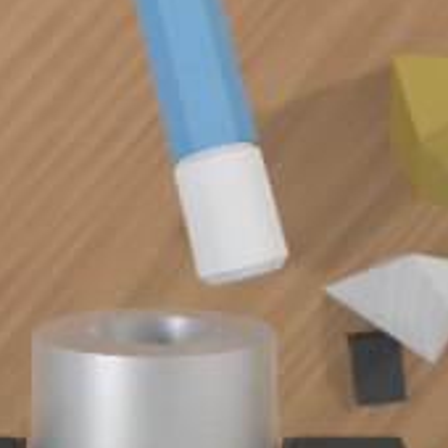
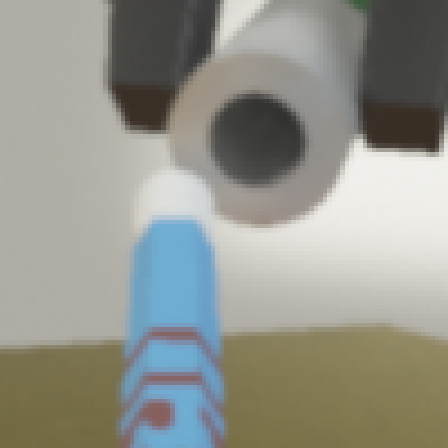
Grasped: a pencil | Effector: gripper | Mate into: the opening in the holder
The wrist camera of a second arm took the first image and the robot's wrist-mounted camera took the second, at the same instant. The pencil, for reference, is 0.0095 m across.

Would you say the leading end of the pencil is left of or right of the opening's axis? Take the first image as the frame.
Right
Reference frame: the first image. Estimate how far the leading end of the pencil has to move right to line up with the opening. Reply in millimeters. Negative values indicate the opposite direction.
-8.9
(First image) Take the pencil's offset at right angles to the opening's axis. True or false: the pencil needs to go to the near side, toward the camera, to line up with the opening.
True
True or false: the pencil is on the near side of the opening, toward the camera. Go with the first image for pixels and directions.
False
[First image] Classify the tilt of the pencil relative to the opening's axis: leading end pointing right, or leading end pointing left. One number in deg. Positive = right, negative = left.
13
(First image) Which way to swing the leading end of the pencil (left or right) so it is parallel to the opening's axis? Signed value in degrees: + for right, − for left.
-13
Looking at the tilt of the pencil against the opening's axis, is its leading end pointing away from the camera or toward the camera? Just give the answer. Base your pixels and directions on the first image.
Toward
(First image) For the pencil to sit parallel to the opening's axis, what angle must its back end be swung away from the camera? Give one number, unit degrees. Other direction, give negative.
-7
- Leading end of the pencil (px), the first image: (245, 276)
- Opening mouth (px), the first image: (154, 329)
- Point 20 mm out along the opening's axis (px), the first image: (154, 107)
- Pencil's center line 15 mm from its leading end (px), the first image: (209, 129)
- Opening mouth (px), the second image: (256, 141)
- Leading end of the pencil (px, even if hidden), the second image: (174, 202)
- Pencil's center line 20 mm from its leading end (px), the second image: (173, 280)
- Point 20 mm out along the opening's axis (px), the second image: (224, 188)
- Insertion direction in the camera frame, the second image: [0.23, -0.25, 0.94]
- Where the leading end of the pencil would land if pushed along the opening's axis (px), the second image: (180, 194)
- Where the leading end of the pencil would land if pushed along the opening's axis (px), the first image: (246, 313)
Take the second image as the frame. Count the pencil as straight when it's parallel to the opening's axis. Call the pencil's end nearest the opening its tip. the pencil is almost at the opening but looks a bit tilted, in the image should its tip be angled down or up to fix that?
its tip should be angled down.
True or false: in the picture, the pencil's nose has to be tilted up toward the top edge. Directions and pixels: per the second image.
False
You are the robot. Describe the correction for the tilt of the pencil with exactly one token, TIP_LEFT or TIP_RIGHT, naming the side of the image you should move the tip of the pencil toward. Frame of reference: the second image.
TIP_RIGHT
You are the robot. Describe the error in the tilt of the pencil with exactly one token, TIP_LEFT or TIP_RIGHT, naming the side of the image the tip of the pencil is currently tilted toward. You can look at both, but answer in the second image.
TIP_LEFT
